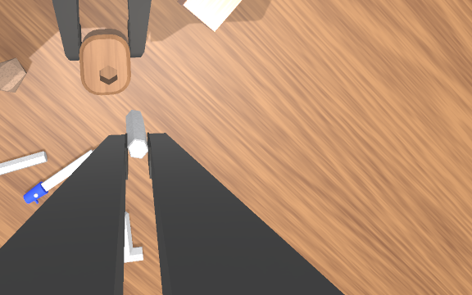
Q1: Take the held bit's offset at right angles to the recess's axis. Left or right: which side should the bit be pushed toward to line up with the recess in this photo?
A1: left

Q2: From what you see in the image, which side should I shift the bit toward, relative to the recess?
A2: The left

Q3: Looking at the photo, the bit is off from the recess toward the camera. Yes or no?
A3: No

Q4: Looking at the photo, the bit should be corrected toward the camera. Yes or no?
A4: Yes

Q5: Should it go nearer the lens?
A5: Yes

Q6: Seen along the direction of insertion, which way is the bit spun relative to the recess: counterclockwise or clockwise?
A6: It's spun counterclockwise.

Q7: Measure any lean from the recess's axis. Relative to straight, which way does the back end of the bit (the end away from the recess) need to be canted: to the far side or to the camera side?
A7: Far side

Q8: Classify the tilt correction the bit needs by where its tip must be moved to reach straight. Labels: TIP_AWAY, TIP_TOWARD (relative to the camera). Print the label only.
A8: TIP_TOWARD

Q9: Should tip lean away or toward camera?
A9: toward
